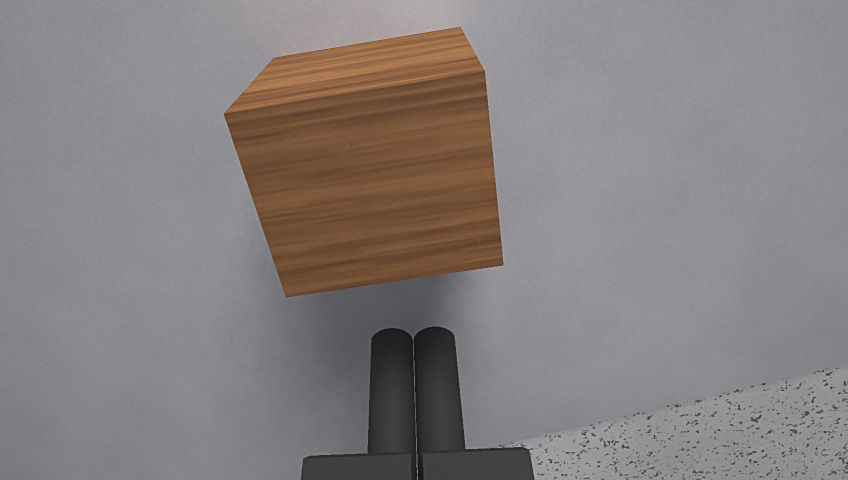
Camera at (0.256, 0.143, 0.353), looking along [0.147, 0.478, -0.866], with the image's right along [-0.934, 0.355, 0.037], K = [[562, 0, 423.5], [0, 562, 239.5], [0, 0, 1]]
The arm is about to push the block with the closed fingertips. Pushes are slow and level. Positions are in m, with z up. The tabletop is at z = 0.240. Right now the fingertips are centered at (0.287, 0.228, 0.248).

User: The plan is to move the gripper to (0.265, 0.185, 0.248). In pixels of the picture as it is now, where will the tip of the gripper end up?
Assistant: (434, 162)

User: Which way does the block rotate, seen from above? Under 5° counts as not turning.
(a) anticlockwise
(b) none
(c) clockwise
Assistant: a
